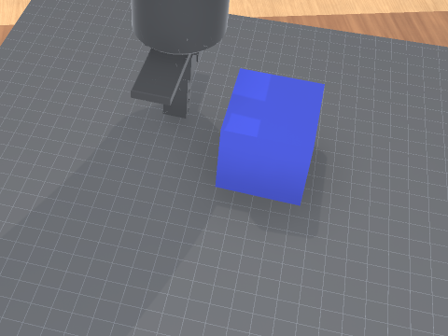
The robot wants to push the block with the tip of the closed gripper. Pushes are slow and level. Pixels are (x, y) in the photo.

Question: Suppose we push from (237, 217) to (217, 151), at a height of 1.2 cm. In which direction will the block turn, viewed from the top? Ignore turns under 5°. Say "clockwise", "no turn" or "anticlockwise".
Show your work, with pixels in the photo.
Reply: In the photo, it goes mostly up.
The center of mass is at (269, 135). Projected to the push's height, it's at (267, 150).
The push's line passes left of the center of mass.
Pushing up, left of the center of mass, turns it clockwise.
Answer: clockwise
